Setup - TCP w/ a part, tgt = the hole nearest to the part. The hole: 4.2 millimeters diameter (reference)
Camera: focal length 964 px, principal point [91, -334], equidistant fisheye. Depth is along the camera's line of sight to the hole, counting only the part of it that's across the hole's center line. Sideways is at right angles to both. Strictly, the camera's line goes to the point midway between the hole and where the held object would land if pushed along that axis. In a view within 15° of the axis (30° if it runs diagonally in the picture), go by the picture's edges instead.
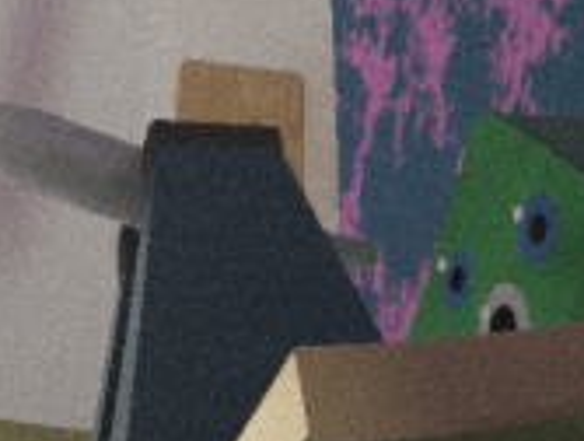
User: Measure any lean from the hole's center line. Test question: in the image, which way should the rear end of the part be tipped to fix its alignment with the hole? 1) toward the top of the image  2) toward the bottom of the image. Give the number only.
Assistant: 2
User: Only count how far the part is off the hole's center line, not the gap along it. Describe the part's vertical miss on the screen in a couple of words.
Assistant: Too far up
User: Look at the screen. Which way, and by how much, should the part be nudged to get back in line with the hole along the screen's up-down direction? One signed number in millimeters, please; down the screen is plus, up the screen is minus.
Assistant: +3.0 mm
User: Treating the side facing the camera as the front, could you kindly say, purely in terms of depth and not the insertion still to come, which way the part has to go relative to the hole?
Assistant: Toward the front
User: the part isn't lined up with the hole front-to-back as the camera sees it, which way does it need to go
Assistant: forward, toward the camera
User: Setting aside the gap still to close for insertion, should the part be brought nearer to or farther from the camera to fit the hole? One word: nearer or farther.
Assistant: nearer
